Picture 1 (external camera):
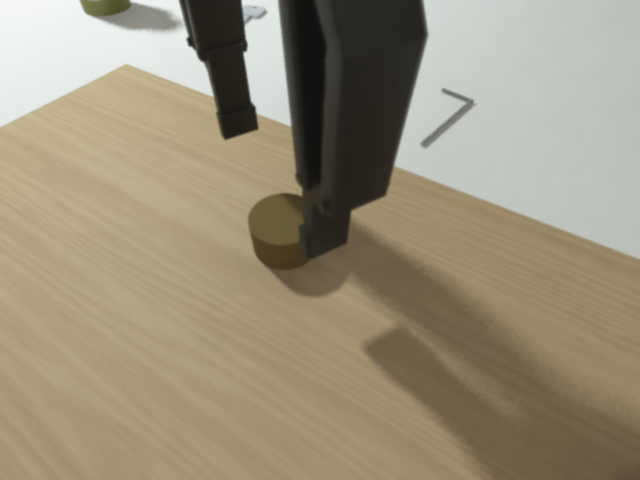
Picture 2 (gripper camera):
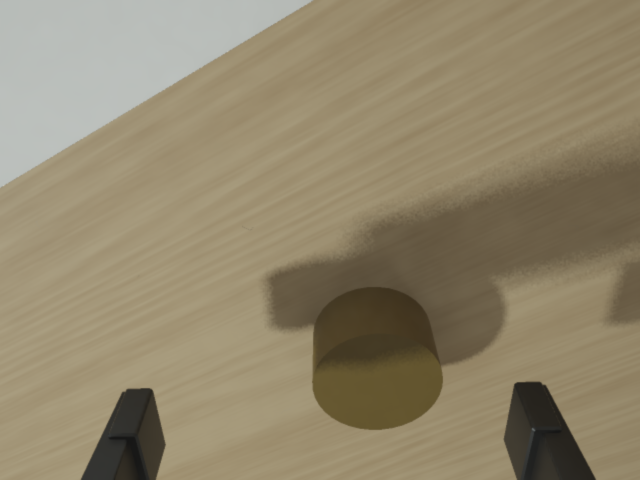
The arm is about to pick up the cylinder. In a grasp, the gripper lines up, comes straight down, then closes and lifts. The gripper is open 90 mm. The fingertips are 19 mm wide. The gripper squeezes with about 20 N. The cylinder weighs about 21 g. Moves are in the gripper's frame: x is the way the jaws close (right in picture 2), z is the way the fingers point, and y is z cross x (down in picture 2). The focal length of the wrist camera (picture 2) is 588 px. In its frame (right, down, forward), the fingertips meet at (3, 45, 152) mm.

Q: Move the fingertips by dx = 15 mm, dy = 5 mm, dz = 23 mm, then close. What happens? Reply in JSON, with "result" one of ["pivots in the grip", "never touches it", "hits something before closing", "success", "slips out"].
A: {"result": "success"}

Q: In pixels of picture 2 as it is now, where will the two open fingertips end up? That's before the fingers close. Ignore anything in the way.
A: (231, 370) and (535, 365)
